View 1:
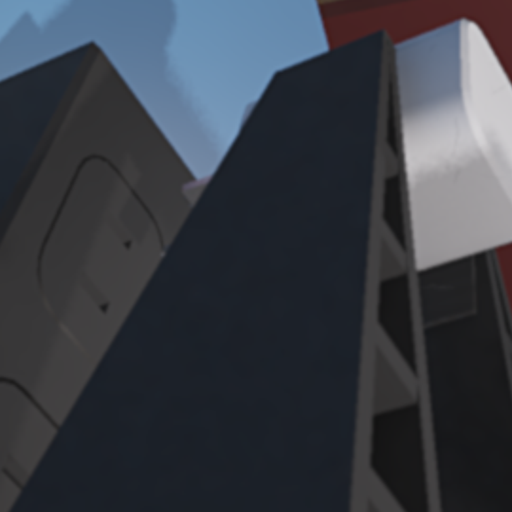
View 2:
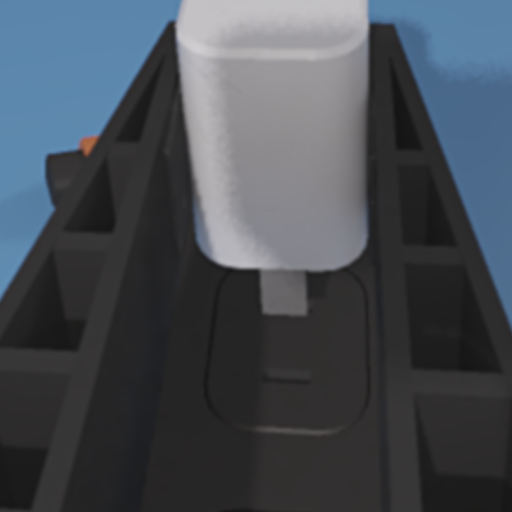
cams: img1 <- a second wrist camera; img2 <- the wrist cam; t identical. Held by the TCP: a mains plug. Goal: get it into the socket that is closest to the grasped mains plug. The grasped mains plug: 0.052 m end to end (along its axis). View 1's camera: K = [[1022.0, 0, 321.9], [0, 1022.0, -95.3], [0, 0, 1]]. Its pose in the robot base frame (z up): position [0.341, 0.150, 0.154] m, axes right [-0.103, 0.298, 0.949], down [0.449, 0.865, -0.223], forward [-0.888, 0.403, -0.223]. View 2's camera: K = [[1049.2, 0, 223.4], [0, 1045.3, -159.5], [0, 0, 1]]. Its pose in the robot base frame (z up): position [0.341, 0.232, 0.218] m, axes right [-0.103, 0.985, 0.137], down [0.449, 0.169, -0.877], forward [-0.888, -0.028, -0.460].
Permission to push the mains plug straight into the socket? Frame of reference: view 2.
Yes. It's lined up and straight, so slide it straight in.
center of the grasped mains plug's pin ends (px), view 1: x=181, y=233
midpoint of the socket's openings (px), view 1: x=106, y=260
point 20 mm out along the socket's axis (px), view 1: x=216, y=221
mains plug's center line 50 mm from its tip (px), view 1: x=489, y=124
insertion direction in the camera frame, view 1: [-0.87, 0.39, 0.30]
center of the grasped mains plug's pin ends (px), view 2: x=287, y=276
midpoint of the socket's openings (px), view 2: x=288, y=339
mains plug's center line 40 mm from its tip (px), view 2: x=277, y=64
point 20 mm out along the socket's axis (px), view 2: x=284, y=247
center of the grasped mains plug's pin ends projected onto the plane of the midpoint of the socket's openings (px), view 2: x=289, y=337
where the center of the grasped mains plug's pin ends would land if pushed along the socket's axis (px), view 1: x=107, y=259

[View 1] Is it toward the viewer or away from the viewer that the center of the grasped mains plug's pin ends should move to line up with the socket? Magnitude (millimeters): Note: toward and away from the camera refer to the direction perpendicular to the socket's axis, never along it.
0 mm
